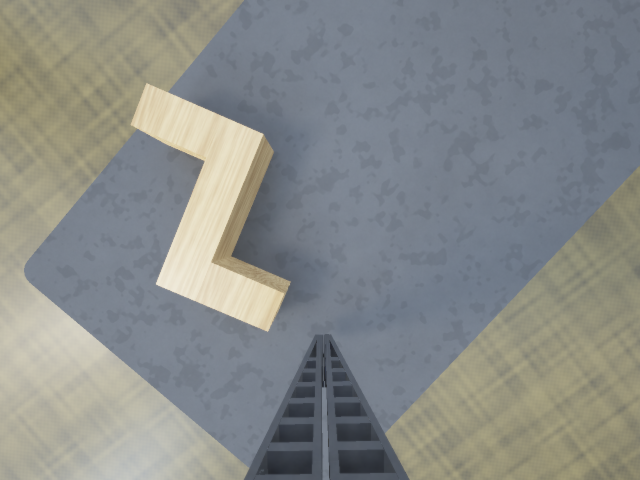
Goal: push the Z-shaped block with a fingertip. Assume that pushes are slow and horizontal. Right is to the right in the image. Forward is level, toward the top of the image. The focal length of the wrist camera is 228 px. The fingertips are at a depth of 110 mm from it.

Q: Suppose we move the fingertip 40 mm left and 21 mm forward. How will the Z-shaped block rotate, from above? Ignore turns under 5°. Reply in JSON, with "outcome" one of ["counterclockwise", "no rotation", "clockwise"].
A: {"outcome": "clockwise"}

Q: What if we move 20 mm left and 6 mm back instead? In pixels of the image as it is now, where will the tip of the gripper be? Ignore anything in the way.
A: [282, 355]

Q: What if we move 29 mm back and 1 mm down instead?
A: [322, 399]

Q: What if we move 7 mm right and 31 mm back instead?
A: [336, 405]
